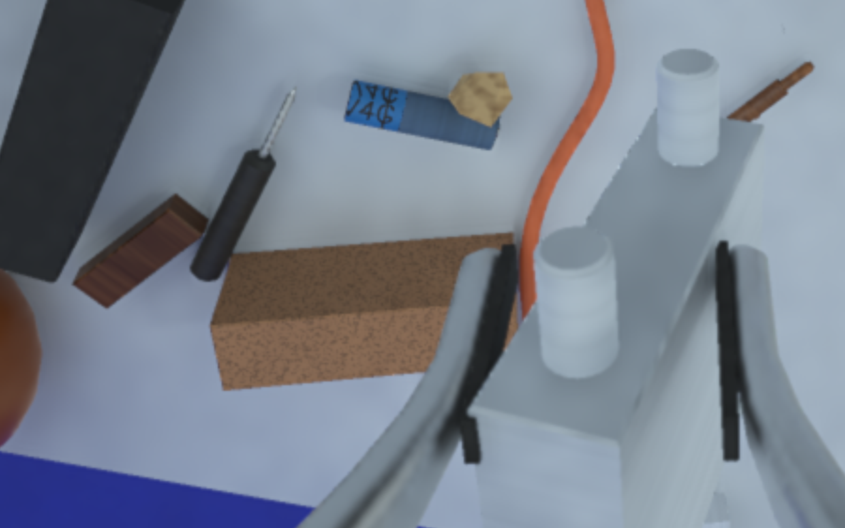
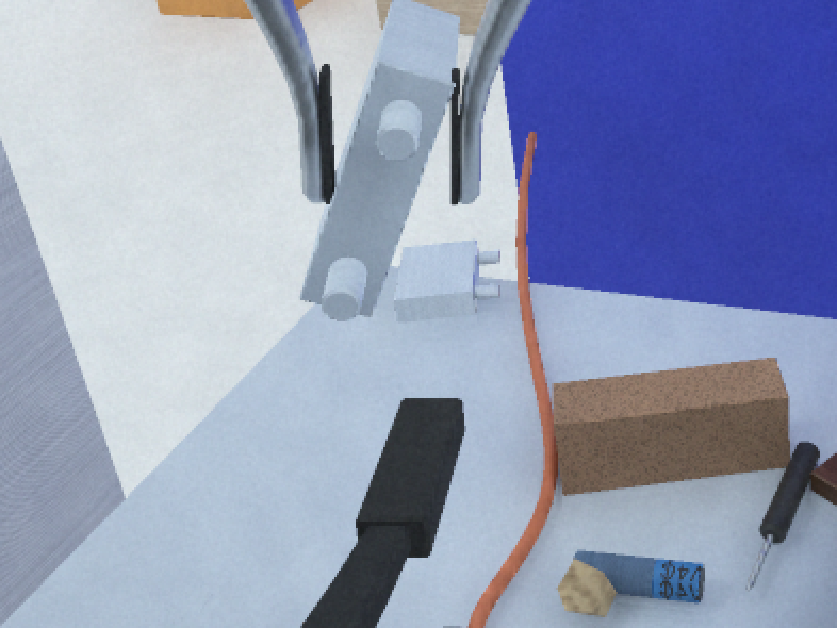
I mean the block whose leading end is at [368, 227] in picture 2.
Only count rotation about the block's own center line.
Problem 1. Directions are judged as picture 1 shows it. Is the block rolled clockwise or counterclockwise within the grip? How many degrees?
clockwise, 17°
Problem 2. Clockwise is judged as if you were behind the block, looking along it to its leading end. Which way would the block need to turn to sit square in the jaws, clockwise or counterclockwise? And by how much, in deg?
clockwise, 17°
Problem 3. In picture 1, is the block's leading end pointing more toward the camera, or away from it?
toward
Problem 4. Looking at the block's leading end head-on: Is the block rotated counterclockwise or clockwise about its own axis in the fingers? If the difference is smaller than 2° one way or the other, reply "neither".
clockwise
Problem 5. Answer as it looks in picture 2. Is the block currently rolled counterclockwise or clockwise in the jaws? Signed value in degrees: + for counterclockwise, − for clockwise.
-17
